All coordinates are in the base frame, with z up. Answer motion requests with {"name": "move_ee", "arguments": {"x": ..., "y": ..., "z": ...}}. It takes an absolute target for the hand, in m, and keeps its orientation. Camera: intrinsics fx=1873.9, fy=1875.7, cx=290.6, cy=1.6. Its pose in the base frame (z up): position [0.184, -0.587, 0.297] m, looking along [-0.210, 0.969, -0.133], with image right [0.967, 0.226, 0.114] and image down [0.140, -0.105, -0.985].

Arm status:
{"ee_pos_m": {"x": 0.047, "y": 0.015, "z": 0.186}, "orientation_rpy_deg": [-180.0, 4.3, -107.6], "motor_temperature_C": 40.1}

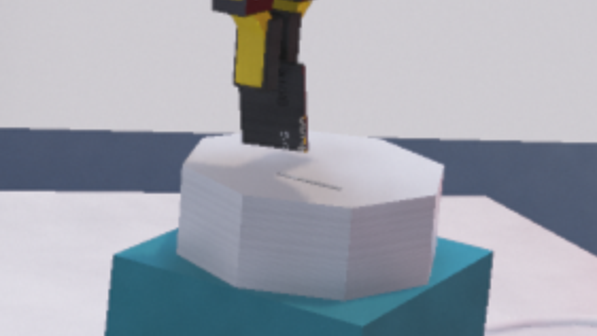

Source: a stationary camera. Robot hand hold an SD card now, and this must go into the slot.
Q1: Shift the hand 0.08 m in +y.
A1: {"name": "move_ee", "arguments": {"x": 0.047, "y": 0.095, "z": 0.186}}
